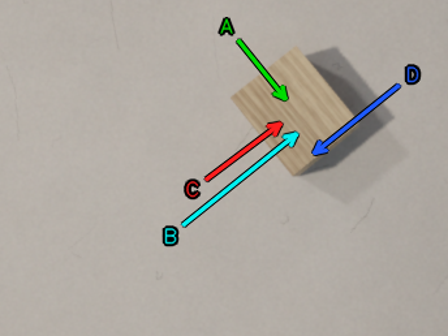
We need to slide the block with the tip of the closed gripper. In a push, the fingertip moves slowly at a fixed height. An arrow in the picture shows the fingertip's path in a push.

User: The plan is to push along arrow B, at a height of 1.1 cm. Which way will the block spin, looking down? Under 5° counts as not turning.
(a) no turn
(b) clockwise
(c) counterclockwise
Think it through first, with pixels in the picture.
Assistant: The push goes from [183, 224] to [296, 134].
In the picture, it goes mostly right.
The center of mass is at [297, 112].
The push's line passes below the center of mass.
Pushing right, below the center of mass, turns it counterclockwise.
Answer: c
